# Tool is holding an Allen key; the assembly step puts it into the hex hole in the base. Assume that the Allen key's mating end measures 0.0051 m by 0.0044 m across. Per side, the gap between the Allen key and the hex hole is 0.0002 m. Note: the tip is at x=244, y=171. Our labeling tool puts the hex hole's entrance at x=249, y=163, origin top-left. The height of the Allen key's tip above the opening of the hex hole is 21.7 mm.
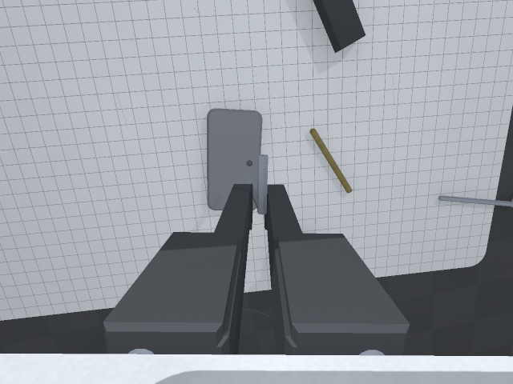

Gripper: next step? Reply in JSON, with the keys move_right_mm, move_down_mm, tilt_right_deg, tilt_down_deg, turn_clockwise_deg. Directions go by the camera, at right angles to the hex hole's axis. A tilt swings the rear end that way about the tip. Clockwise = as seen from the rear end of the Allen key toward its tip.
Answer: {"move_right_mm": 4.8, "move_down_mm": -2.3, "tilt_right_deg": -5, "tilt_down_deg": -2, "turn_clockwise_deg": 2}
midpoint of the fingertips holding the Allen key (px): x=258, y=201
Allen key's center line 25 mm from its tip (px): x=248, y=180
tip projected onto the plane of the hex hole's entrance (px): x=243, y=166
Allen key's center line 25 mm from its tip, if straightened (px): x=245, y=178
